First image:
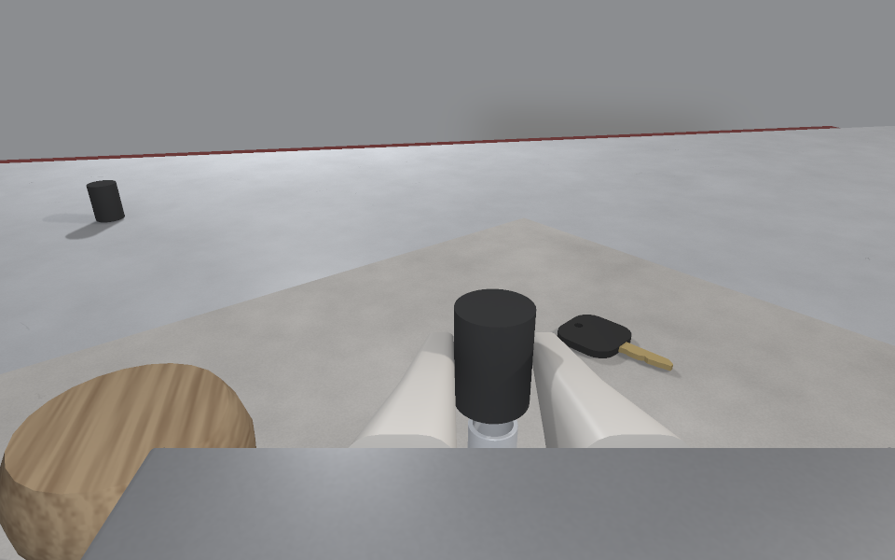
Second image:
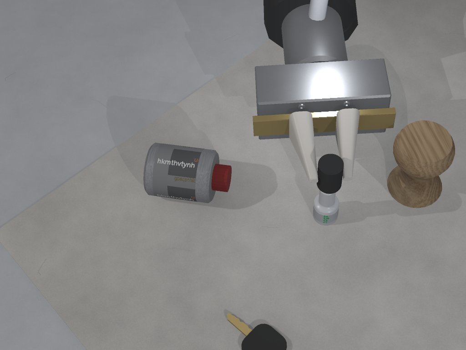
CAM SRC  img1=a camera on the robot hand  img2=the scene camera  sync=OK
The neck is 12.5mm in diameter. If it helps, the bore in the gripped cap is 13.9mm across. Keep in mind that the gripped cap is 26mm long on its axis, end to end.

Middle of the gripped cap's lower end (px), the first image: (491, 400)
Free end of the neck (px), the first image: (493, 422)
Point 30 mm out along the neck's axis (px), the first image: (497, 317)
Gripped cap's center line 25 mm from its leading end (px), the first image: (494, 309)
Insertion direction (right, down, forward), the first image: [0.00, 0.90, 0.43]
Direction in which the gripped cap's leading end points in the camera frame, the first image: [0.00, 0.91, 0.42]
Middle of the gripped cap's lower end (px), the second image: (329, 183)
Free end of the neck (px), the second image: (327, 187)
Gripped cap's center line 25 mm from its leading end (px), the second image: (330, 164)
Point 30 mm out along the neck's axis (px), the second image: (329, 165)
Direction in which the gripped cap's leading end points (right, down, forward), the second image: [0.05, 0.54, 0.84]
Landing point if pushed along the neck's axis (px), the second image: (328, 188)
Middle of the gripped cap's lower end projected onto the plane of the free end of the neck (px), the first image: (490, 422)

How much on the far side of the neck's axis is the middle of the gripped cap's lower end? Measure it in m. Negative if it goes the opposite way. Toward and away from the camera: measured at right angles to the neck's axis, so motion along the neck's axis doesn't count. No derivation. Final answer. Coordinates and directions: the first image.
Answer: 0.0002
